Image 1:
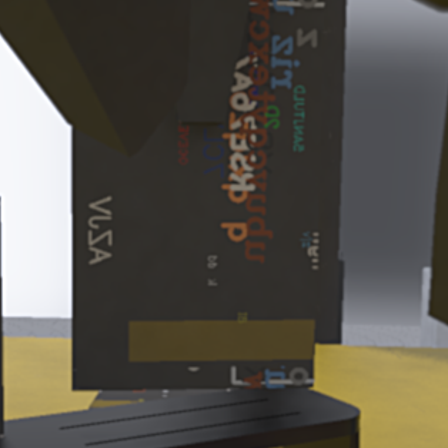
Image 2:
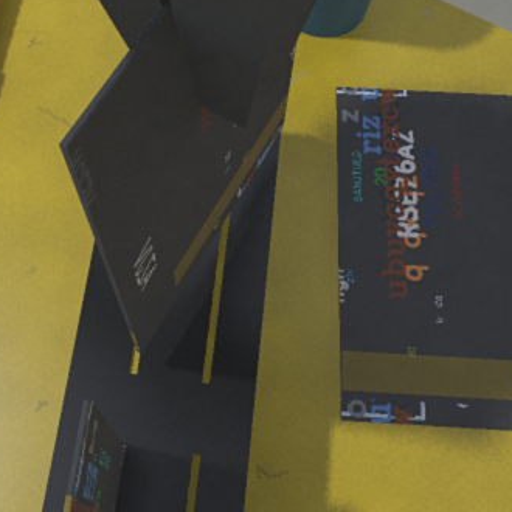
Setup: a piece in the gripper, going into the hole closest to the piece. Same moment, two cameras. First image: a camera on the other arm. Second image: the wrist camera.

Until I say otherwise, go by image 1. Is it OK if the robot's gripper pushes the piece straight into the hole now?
Not yet. Roll the piece 24° counterclockwise, as seen from its upper end. Move the piece 1.0 mm right and 1.3 mm closer to the camera. Then push it straight in.
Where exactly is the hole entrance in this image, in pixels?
(198, 427)
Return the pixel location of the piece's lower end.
(194, 389)
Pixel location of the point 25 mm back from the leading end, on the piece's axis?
(195, 277)
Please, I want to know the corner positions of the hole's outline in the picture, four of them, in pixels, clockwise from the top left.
(88, 443), (295, 412), (298, 413), (91, 445)
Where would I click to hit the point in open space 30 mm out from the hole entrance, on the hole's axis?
(200, 294)
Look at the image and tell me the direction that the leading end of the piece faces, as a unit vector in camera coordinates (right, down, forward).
[-0.02, 0.99, 0.15]
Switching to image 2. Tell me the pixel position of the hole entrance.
(222, 246)
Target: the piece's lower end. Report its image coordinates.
(214, 232)
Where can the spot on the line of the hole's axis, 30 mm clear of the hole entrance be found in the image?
(226, 190)
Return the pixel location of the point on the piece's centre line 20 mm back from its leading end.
(214, 192)
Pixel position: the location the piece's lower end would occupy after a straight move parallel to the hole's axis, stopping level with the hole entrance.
(214, 246)
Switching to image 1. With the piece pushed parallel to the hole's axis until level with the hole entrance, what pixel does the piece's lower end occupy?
(194, 426)
